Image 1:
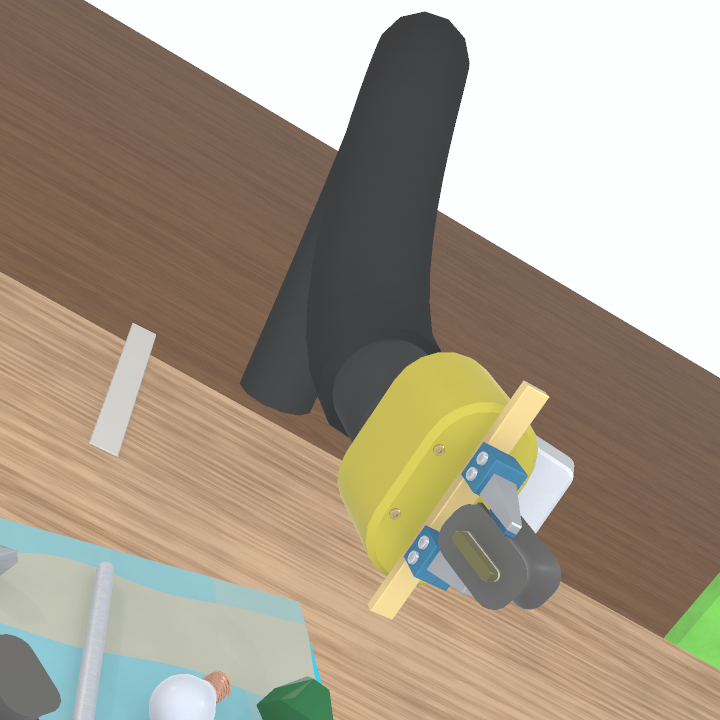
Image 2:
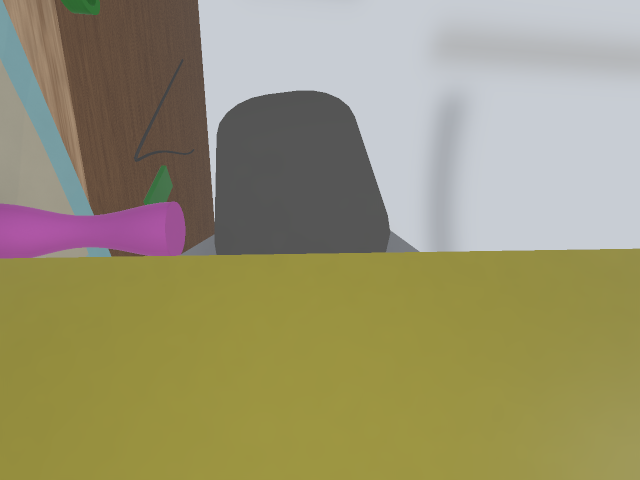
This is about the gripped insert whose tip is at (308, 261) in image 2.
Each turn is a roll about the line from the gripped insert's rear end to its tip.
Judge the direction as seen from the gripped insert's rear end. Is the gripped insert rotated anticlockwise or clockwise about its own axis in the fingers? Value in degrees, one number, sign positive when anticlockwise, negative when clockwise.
9
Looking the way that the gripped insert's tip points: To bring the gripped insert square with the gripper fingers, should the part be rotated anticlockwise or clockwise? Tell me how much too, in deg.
9 deg clockwise
